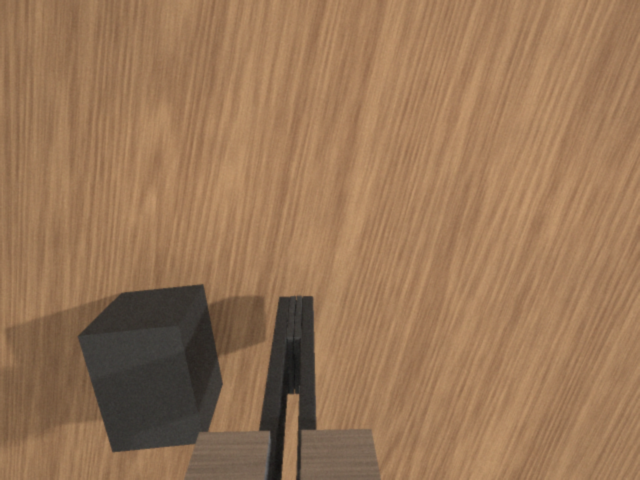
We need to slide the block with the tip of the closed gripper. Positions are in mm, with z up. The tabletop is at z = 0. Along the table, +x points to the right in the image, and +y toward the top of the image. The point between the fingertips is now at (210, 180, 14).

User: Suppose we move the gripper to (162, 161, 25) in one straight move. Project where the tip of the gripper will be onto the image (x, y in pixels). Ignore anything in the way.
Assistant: (161, 383)

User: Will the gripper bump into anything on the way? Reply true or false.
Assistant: true
